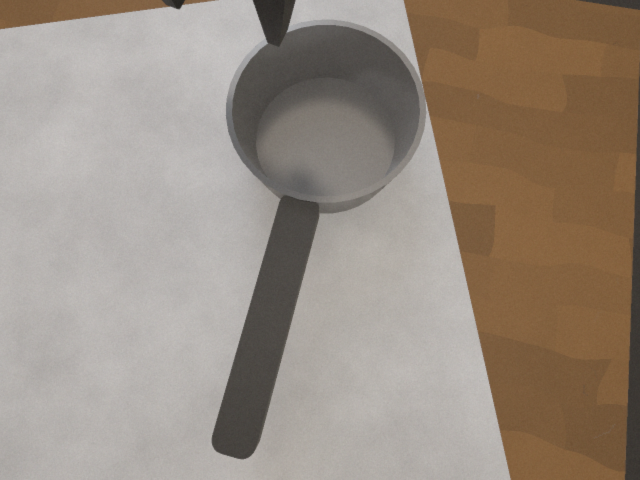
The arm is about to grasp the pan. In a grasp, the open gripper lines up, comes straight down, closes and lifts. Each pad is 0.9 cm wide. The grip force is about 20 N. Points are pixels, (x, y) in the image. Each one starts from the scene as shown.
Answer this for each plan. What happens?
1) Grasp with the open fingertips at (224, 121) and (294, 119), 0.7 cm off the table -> It swings in the fingers, since they grip too far from its center of mass.
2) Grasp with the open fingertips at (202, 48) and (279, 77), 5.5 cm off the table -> The fingers miss it, and close on air.
